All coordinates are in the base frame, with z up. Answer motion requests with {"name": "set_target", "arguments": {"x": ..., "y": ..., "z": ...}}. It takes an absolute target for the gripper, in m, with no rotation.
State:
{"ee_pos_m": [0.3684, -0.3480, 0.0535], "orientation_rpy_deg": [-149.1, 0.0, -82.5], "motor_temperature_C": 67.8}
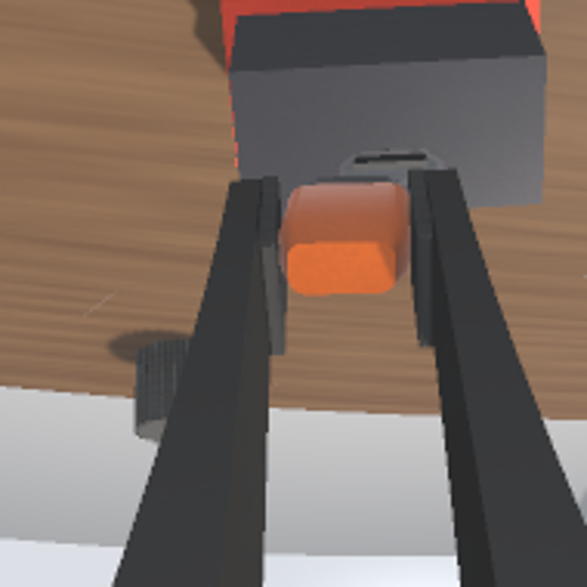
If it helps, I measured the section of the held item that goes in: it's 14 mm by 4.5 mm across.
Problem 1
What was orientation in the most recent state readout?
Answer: [-149.1, 0.0, -82.5]
